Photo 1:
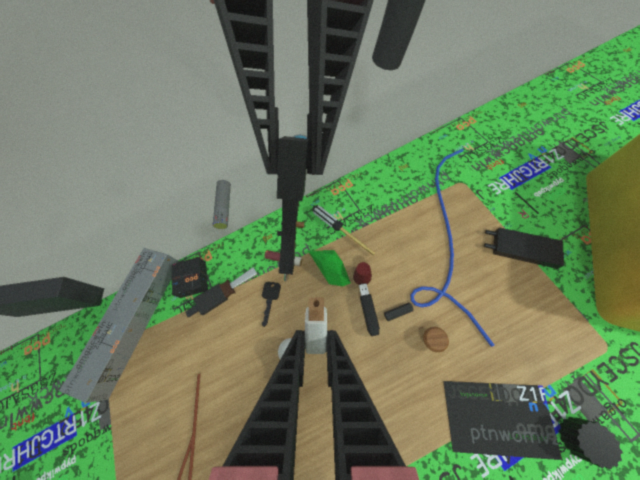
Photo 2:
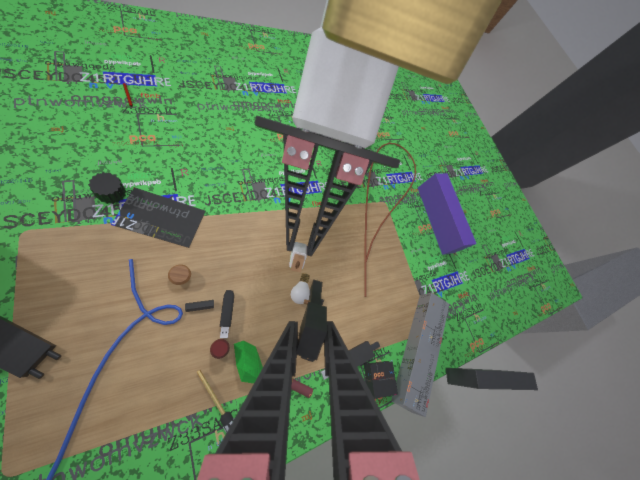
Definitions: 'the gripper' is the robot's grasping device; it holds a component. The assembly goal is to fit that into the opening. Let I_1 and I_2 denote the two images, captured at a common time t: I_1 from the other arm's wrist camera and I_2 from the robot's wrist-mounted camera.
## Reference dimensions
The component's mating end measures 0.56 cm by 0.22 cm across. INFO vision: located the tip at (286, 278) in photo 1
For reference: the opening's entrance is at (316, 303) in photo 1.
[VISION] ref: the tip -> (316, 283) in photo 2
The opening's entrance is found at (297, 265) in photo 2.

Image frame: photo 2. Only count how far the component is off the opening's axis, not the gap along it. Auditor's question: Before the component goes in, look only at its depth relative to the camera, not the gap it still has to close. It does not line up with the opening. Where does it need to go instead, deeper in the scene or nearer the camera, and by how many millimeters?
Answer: Nearer the camera, 7.8 mm
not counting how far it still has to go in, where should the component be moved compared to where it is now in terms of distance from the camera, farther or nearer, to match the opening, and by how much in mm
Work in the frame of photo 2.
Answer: nearer, 7.8 mm
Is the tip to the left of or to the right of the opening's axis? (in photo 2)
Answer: Right
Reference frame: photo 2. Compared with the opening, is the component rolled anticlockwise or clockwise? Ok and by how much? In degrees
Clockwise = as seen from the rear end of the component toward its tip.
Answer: Hard to tell from this view: somewhere between 19° clockwise and 14° anticlockwise. A closer look or another angle would help.
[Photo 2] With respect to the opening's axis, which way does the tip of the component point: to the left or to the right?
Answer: Right
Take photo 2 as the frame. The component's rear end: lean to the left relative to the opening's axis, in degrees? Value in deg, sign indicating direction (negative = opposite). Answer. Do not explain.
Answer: 4
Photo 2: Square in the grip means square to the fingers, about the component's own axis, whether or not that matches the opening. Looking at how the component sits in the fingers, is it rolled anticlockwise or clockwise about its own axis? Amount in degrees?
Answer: Hard to tell from this view: probably between 24° clockwise and 9° anticlockwise. I'd look again from closer, or from another side.
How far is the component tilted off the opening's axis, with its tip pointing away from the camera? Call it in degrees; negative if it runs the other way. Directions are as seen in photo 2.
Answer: 6
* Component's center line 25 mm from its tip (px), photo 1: (289, 230)
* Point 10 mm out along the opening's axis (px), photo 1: (316, 284)
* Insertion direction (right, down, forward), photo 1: [-0.01, 0.94, 0.33]
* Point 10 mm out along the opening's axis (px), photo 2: (297, 272)
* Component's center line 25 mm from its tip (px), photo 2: (314, 301)
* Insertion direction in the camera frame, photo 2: [-0.04, -0.38, 0.92]
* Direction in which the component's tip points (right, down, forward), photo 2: [0.03, -0.27, 0.96]
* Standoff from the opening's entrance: 10.7 mm
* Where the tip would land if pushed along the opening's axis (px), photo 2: (316, 275)
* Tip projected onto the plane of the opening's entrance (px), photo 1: (286, 298)
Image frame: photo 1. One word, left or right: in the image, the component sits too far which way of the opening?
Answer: left
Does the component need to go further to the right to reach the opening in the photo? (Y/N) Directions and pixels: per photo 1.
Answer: Y
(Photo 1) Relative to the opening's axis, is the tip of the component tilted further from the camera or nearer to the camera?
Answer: Further
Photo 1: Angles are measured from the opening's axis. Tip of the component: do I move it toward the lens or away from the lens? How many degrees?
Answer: Toward the lens, 6°
